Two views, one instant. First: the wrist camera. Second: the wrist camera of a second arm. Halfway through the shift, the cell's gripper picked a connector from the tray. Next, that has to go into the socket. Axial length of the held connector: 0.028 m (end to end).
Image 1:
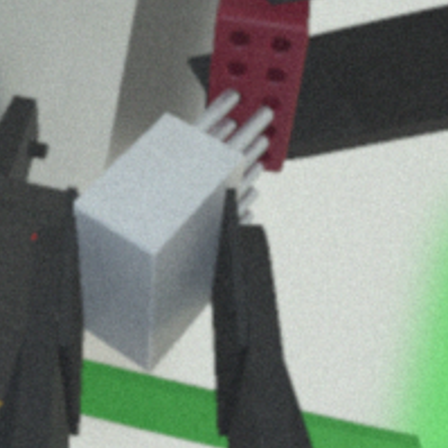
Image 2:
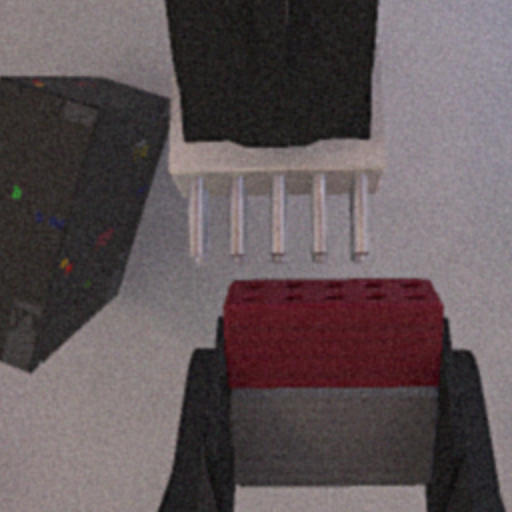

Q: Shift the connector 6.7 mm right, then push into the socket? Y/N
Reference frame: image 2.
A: No. Tilt the connector's tail end 26° toward the camera, pivoting on its leading end. Then make that move, and slide it straight in.
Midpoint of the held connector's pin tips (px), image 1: (241, 158)
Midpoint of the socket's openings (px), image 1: (251, 102)
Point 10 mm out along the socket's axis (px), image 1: (243, 156)
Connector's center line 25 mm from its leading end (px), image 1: (128, 281)
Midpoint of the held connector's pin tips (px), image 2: (279, 258)
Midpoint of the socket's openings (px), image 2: (332, 290)
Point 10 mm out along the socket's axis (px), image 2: (332, 212)
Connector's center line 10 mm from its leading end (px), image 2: (278, 182)
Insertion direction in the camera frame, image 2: [0.02, 0.91, 0.41]
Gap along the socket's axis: 4.2 mm
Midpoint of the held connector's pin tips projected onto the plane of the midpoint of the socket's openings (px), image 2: (279, 290)
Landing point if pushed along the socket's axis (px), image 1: (244, 136)
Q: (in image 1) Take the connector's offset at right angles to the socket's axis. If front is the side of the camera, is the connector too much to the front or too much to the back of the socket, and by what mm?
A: Too much to the back, 6.7 mm.
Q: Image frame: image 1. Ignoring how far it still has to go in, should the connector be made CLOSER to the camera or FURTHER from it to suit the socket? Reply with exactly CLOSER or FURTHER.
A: CLOSER
